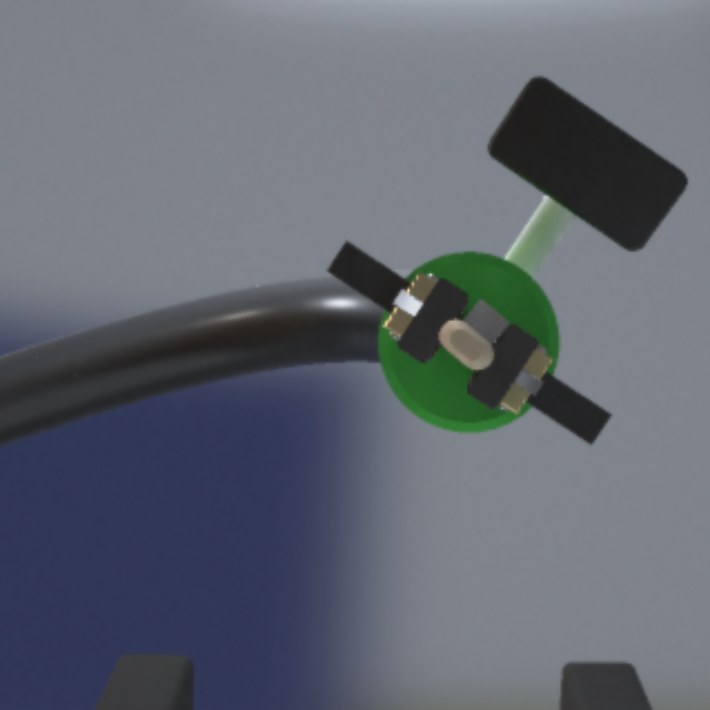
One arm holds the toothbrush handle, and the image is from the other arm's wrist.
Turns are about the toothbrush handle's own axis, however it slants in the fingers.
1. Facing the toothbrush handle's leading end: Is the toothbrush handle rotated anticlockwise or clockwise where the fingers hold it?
Clockwise
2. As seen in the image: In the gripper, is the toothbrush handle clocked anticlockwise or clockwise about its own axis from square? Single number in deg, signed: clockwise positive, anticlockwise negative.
6
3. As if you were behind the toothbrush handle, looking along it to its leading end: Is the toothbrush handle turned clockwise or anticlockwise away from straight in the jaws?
Anticlockwise
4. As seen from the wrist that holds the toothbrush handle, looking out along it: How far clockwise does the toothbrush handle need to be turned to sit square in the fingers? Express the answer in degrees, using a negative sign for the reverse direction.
6
